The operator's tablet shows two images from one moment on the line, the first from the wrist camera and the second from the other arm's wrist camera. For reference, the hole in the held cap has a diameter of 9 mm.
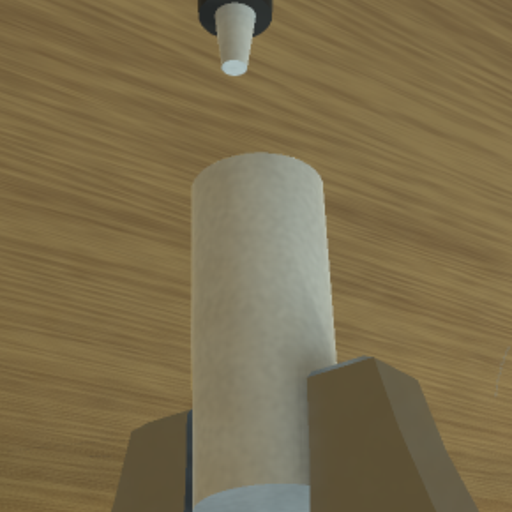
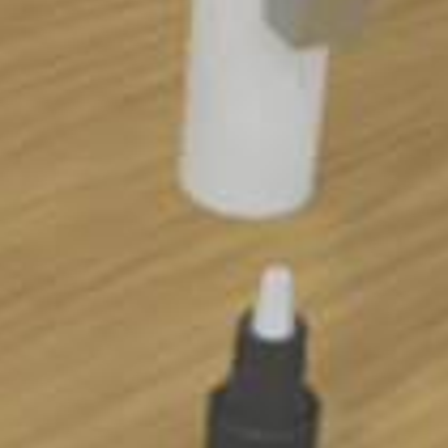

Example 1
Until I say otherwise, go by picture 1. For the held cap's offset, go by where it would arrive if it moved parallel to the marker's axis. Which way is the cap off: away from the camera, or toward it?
away
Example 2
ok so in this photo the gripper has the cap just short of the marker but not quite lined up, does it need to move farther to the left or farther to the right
farther to the left
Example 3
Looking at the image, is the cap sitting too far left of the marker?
No
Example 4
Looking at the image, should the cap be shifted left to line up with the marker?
Yes
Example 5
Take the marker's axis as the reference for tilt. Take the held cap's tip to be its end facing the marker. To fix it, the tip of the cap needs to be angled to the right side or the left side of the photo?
It needs to be angled to the right side.
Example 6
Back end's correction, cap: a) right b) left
b
